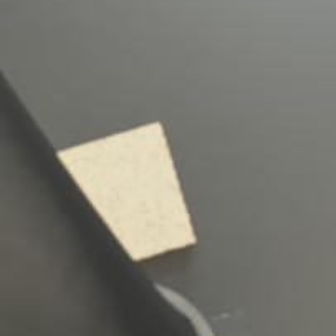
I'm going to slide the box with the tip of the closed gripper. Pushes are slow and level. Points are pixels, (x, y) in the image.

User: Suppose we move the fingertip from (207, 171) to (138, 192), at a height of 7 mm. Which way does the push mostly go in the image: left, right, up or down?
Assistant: left

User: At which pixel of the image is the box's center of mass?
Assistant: (120, 200)

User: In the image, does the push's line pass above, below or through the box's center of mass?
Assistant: Through it

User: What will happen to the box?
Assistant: It slides along with almost no turn.
